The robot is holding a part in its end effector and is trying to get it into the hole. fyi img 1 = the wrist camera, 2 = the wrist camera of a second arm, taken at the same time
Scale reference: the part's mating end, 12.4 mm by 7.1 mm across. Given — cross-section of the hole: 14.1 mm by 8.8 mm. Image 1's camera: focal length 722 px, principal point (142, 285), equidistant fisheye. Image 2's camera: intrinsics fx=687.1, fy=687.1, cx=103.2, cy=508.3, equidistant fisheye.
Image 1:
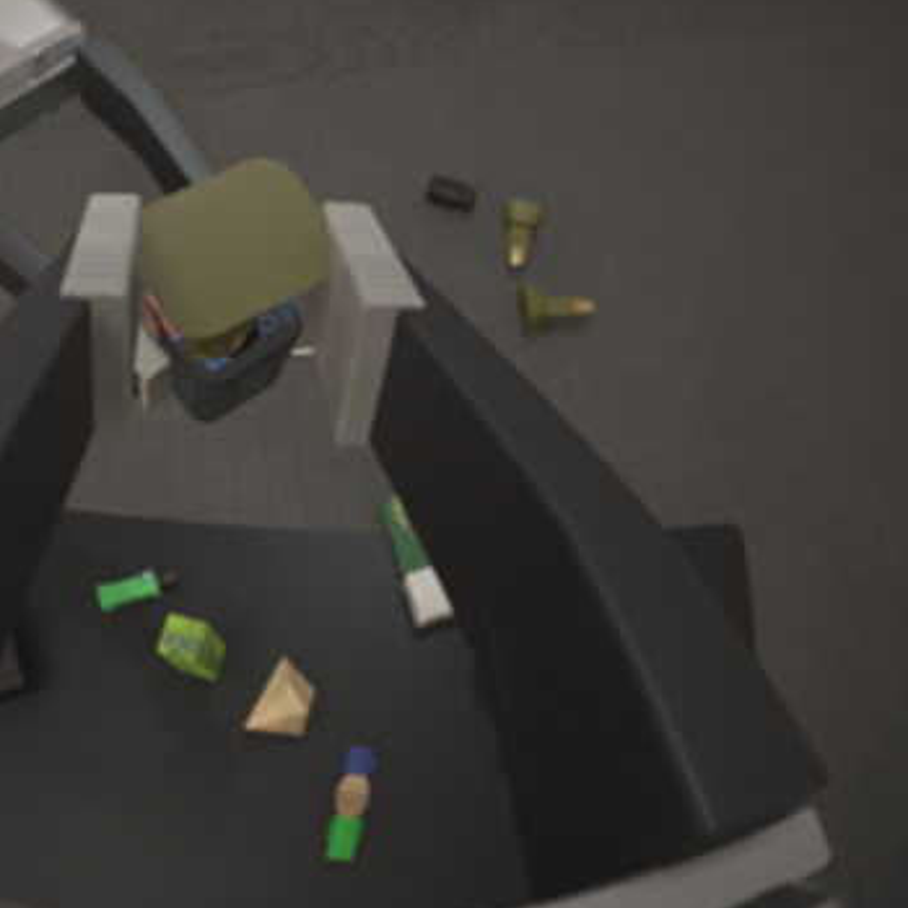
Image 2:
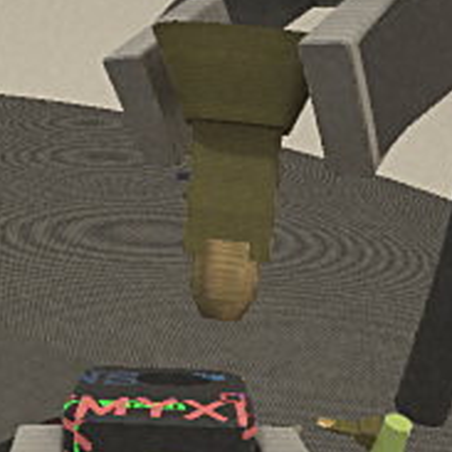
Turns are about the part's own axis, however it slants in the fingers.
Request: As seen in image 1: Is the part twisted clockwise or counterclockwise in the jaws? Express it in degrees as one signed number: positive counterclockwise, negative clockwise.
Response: 30
